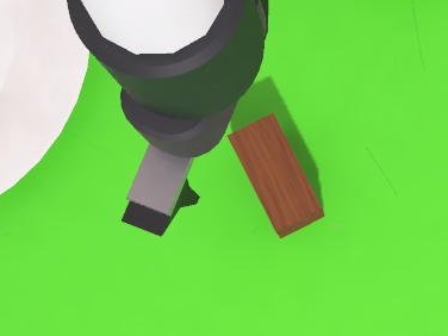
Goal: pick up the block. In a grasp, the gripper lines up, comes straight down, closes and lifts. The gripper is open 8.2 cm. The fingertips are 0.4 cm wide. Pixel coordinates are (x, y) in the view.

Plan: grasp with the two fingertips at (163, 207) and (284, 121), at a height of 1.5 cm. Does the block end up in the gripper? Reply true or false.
true
